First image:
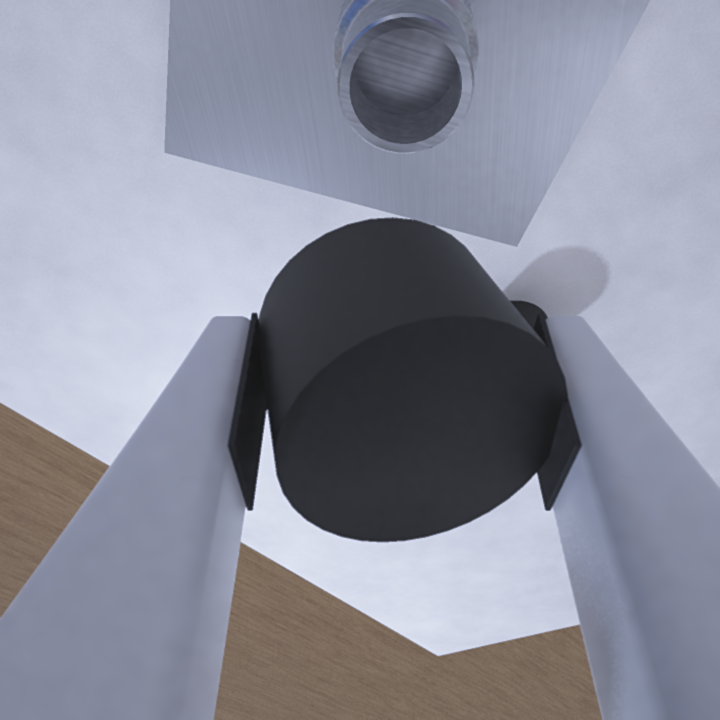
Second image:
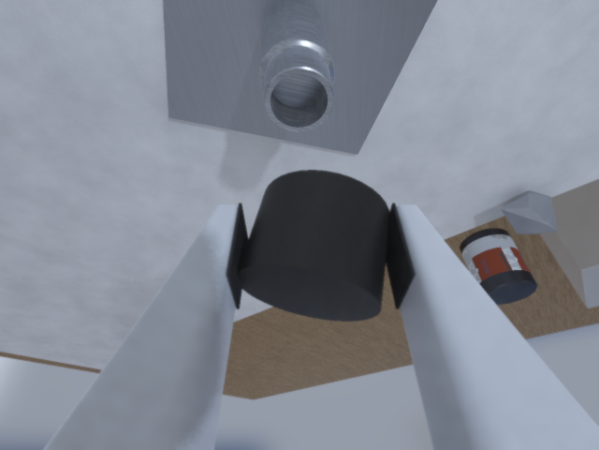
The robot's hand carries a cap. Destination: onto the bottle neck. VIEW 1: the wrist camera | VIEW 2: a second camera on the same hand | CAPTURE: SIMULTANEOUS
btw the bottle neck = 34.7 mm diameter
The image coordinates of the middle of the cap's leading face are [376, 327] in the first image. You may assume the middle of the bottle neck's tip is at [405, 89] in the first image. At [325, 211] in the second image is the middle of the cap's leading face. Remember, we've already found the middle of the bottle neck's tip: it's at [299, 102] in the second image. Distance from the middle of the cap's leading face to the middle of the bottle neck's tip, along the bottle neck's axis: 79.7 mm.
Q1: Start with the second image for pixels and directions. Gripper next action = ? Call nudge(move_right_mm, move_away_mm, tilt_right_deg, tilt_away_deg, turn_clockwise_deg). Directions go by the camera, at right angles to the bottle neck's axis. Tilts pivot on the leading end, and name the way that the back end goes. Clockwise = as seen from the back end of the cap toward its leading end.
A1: nudge(-5.7, 9.3, 16, -6, 0)
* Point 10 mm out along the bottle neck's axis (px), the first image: [405, 105]
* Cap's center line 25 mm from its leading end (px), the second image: [308, 285]
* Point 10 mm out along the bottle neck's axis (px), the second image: [300, 114]
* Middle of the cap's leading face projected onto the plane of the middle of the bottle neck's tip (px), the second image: [308, 83]
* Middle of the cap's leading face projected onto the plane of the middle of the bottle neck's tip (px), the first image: [386, 127]
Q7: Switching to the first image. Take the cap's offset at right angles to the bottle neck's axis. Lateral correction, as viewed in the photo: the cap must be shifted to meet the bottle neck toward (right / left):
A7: Right
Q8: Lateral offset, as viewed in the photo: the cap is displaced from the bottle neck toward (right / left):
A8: Left
